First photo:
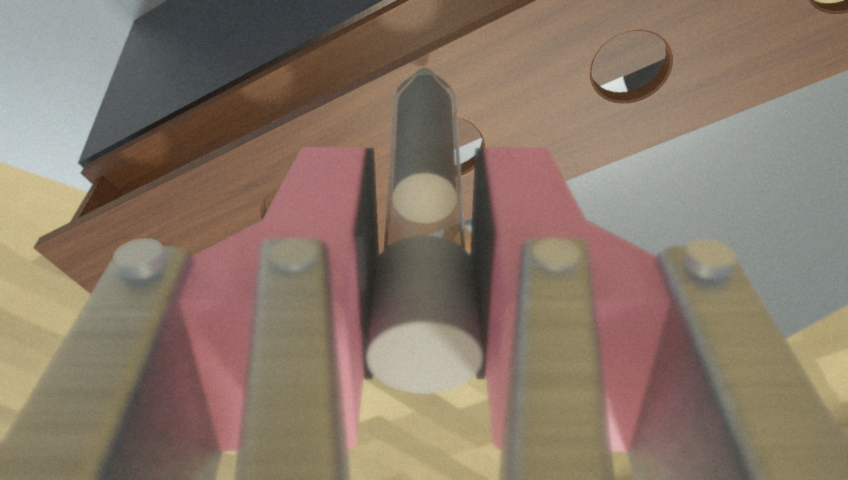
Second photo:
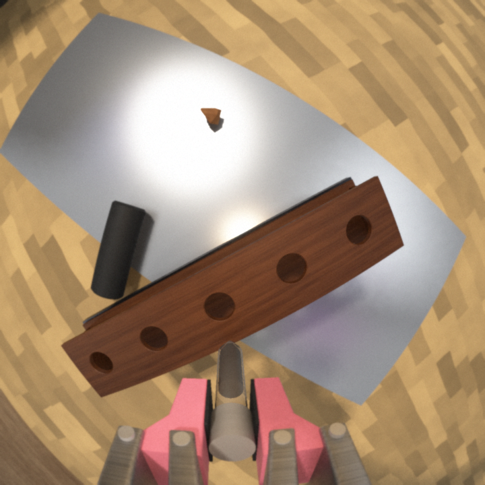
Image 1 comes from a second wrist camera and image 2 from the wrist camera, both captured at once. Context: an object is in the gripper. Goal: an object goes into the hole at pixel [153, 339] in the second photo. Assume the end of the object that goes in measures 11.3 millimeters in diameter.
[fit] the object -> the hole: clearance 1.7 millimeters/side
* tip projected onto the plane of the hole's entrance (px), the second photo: (229, 340)
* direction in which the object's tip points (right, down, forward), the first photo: [0.00, -0.68, 0.74]
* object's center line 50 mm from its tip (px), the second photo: (231, 411)

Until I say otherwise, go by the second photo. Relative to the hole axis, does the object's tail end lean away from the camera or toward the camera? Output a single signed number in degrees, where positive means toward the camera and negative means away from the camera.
0.3

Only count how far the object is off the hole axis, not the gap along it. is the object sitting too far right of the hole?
yes
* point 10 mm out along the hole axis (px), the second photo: (148, 349)
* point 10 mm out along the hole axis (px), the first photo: (642, 95)
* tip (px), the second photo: (230, 342)

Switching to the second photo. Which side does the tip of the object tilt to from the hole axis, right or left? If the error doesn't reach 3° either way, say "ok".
ok

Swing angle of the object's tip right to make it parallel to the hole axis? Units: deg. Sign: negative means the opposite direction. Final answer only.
-0.8
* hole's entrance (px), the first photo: (631, 68)
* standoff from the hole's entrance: 2 mm
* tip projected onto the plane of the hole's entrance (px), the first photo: (424, 67)
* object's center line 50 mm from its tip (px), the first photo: (424, 259)
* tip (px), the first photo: (424, 74)

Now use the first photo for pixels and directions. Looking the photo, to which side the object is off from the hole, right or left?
Left

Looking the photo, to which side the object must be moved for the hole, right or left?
Right
